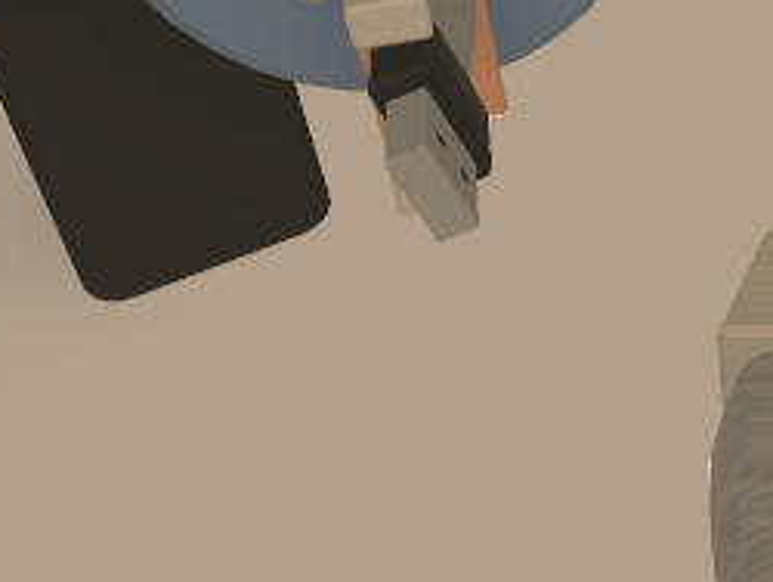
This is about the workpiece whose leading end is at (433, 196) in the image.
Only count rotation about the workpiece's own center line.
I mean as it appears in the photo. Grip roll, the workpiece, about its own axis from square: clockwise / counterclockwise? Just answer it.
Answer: counterclockwise
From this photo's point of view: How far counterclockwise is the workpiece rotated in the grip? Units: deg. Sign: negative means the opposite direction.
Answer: 15
